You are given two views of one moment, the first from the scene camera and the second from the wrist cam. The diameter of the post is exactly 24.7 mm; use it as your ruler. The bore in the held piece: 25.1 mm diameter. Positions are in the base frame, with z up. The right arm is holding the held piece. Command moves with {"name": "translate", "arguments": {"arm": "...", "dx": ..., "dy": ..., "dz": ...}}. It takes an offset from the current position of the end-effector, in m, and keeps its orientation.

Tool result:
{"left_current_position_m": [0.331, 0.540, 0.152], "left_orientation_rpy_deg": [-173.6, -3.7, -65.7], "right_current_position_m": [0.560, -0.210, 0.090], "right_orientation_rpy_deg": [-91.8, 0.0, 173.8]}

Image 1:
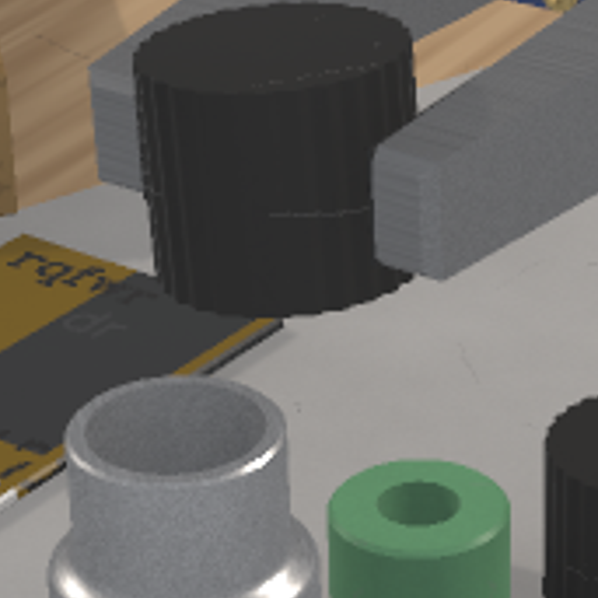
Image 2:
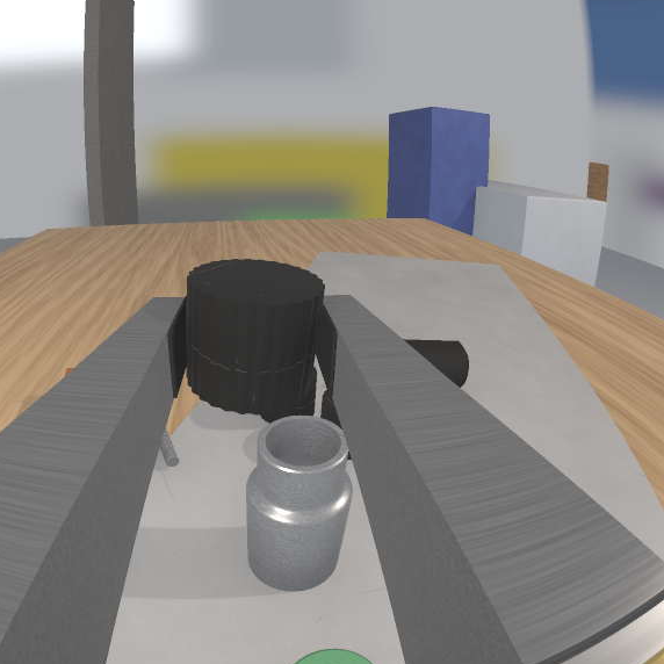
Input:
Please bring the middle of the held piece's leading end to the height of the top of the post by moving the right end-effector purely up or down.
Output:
{"name": "translate", "arguments": {"arm": "right", "dx": 0.000, "dy": 0.000, "dz": -0.023}}
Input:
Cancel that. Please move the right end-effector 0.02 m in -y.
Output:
{"name": "translate", "arguments": {"arm": "right", "dx": 0.000, "dy": -0.020, "dz": 0.000}}
